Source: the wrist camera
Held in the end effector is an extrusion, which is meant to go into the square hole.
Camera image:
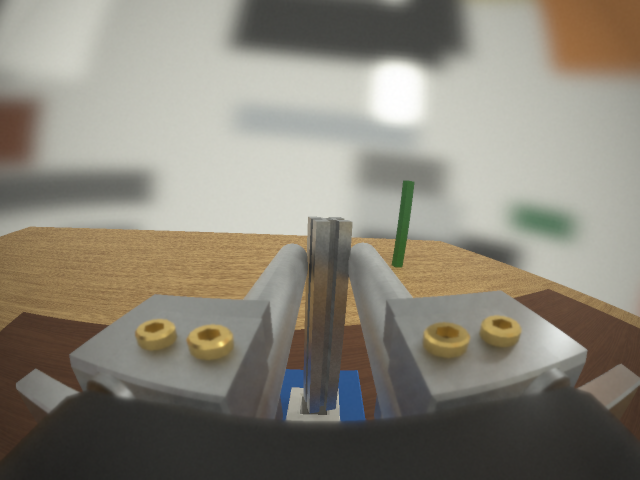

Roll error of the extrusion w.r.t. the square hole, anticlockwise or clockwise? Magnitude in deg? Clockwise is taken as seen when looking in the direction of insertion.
17° anticlockwise

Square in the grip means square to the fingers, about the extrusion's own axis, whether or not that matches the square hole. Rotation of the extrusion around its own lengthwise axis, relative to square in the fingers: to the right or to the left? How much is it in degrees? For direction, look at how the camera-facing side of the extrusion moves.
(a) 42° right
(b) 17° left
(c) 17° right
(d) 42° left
c

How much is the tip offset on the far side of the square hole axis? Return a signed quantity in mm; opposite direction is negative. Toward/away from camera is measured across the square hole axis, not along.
-6.1

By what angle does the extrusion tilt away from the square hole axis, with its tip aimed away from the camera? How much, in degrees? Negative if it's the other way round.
+1

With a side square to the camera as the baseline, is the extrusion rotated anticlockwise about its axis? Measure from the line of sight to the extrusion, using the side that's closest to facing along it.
Yes
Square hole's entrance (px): (313, 403)
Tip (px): (319, 402)
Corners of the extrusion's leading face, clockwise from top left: (303, 395), (327, 391), (335, 409), (309, 413)
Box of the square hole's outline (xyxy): [299, 394, 327, 413]
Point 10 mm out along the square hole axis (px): (313, 392)
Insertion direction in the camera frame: [0.00, 0.98, 0.19]
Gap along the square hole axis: 7.8 mm
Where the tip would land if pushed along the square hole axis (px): (319, 411)
